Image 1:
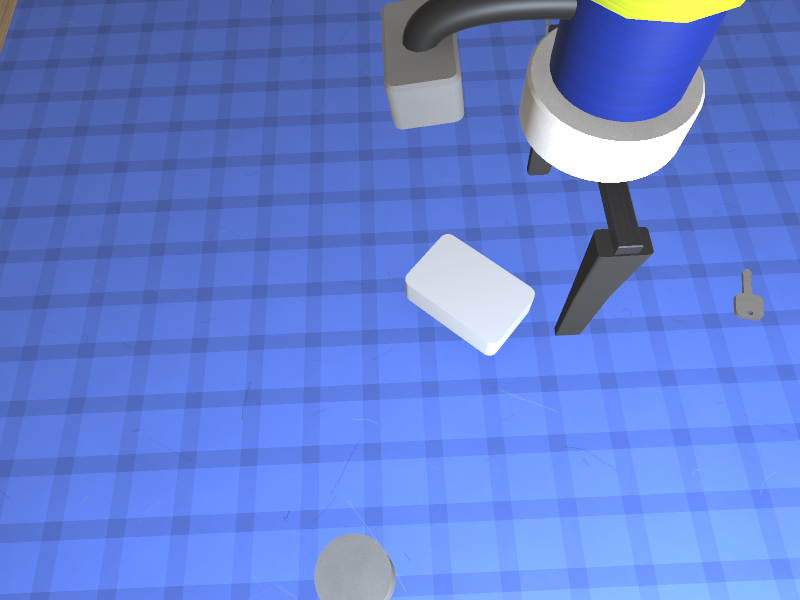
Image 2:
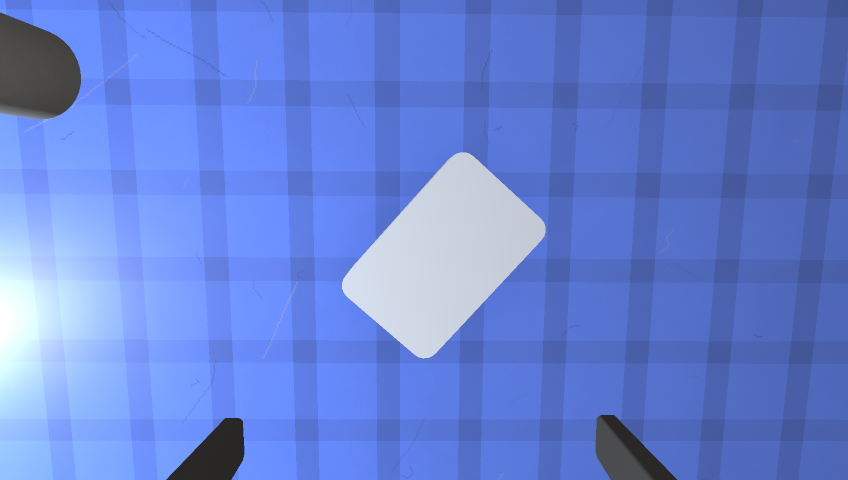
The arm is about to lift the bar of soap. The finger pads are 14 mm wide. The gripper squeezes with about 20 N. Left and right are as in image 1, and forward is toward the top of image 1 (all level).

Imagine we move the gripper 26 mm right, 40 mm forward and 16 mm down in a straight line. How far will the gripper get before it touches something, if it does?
All the way
